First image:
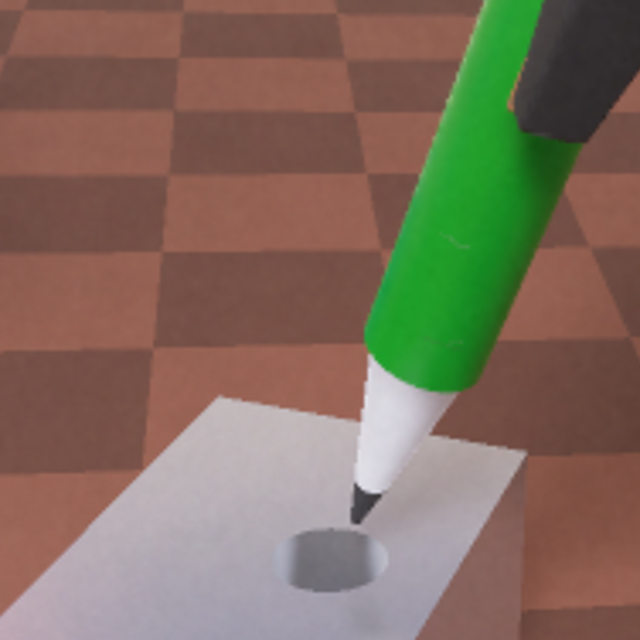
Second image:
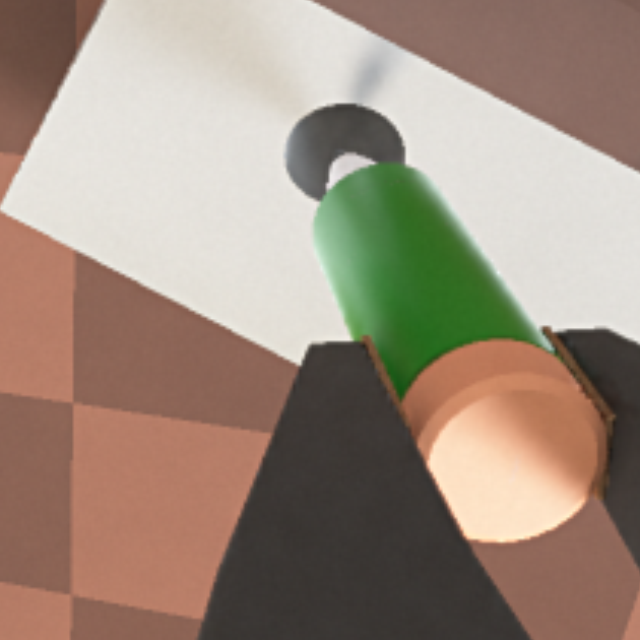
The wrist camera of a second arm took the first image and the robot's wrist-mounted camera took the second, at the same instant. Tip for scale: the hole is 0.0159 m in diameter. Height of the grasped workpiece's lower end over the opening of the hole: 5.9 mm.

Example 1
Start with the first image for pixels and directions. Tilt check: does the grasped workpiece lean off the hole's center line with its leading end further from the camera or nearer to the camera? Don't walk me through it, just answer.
Further
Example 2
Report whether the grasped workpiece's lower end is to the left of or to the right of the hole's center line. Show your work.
Leading end at [355, 520], hole at [329, 559]
Gap along the axis ≈ 5.9 mm
Pushed straight in, it lands at [356, 557]
Its miss has a component of 27.3 px to the right
Scale that way ≈ 7.43 px/mm
Offset = 27.3 / 7.43 = 3.7 mm
Answer: Right
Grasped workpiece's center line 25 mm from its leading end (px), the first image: [410, 384]
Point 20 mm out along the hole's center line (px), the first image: [324, 429]
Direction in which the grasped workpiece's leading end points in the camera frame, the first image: [-0.37, 0.65, 0.66]
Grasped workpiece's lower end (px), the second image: [339, 155]
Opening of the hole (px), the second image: [344, 156]
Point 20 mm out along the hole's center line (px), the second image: [323, 239]
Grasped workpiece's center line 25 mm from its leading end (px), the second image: [371, 213]
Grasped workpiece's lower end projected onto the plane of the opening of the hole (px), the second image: [345, 132]
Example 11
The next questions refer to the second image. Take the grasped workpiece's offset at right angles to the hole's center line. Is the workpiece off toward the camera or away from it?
toward
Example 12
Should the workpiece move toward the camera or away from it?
away
